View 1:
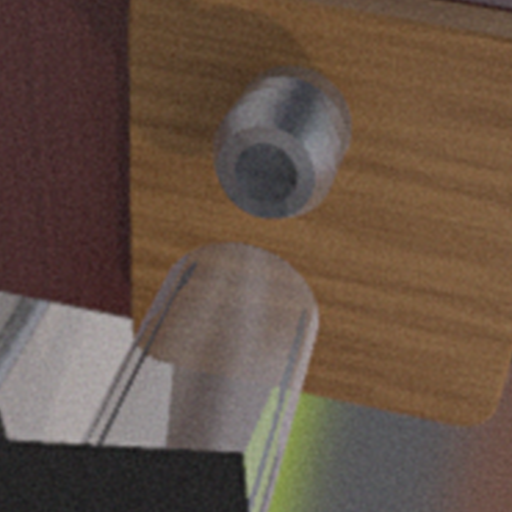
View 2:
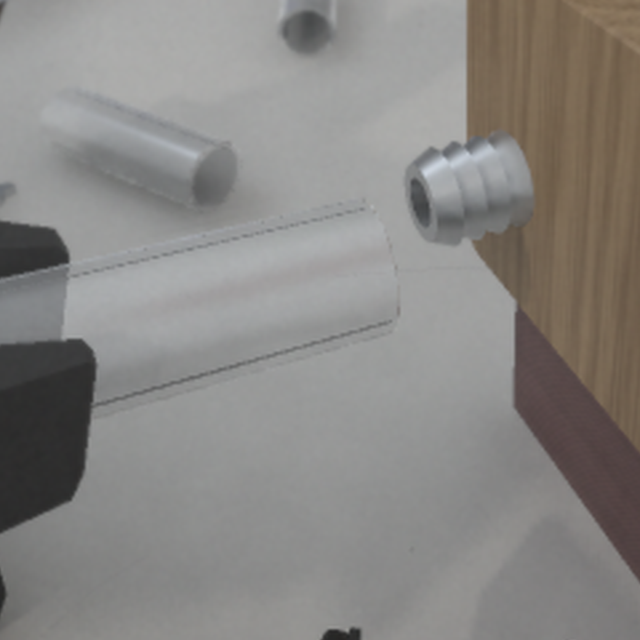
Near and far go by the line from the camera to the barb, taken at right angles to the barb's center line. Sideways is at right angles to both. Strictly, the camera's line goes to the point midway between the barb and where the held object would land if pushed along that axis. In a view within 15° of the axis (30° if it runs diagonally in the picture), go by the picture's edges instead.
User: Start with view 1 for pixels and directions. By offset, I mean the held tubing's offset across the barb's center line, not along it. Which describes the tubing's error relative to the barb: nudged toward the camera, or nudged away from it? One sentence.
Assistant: It's nudged away from the camera.
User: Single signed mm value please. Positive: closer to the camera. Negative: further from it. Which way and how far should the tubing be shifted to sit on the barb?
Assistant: 10
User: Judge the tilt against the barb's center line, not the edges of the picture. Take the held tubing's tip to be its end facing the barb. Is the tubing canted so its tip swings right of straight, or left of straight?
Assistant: Left
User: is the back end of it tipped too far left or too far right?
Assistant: right
